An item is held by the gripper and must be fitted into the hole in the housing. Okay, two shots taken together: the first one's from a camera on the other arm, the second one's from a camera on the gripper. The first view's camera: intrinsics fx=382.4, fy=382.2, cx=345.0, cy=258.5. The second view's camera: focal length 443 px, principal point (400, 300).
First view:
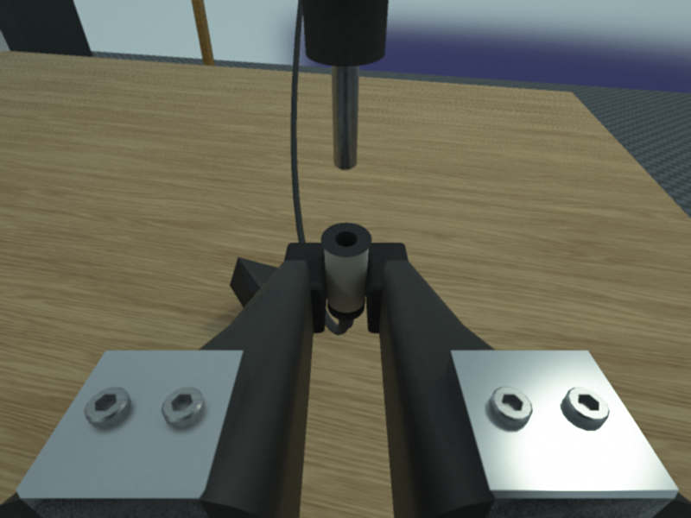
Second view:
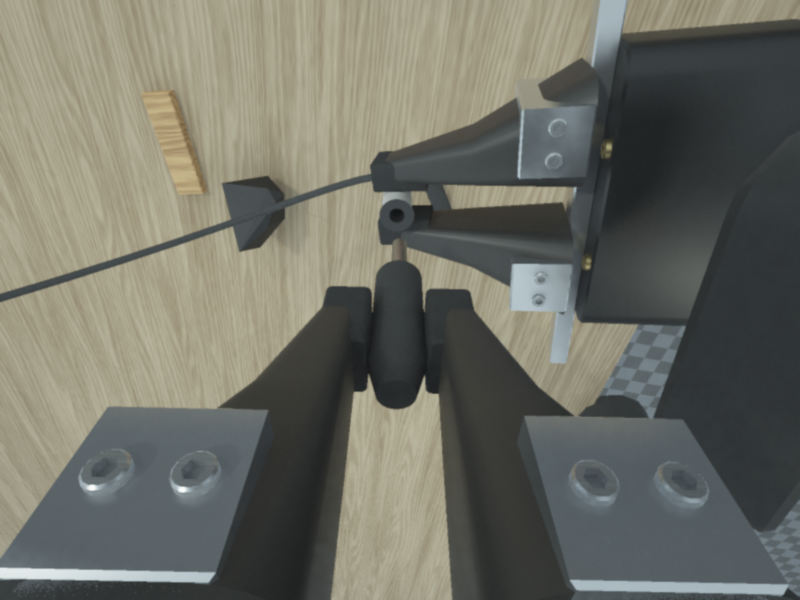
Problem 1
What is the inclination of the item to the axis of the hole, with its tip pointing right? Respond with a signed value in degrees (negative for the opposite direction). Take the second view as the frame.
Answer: 0
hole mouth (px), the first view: (346, 239)
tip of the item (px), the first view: (345, 166)
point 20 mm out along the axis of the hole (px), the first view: (346, 152)
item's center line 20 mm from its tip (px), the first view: (345, 36)
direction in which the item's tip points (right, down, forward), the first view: [0.00, 0.70, 0.71]
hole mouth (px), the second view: (396, 215)
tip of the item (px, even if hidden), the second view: (399, 244)
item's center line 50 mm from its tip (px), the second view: (396, 377)
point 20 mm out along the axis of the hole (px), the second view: (395, 247)
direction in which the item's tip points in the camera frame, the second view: [0.01, -0.58, 0.82]
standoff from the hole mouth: 18.0 mm
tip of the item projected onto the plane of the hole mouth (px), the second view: (400, 215)
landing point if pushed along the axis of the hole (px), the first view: (345, 242)
